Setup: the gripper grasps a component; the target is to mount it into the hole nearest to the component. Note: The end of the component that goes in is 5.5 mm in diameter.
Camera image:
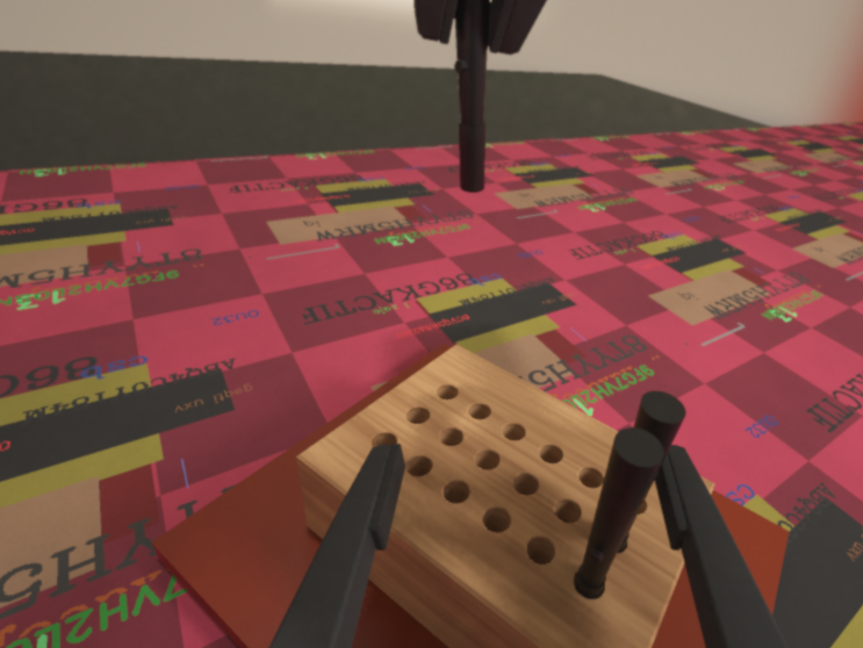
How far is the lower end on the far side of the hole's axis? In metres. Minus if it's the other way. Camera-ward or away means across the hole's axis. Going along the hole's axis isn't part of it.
+0.0029
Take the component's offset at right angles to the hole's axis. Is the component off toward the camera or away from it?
away
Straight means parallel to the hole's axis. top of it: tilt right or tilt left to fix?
right
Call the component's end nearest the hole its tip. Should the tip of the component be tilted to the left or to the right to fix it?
The tip should be tilted to the left.
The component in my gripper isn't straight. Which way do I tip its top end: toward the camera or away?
Away from the camera.
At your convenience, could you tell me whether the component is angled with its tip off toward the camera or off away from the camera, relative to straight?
Away
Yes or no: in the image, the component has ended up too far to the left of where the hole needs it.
No
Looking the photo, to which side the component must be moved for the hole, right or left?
Left
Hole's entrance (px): x=447, y=391
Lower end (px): x=472, y=188
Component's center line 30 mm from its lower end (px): x=471, y=36
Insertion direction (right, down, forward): [-0.13, 0.84, 0.52]
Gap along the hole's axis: 0.0581 m
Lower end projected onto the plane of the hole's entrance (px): x=456, y=384
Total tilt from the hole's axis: 5 degrees
